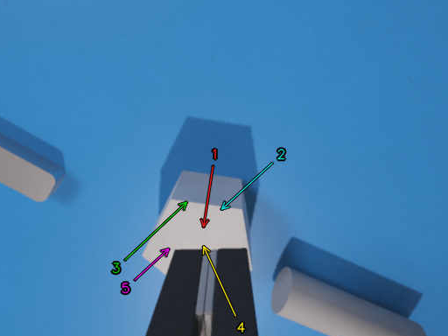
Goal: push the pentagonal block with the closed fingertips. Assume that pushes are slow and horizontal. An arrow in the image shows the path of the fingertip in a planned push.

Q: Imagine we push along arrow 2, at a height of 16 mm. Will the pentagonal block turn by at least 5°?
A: No.
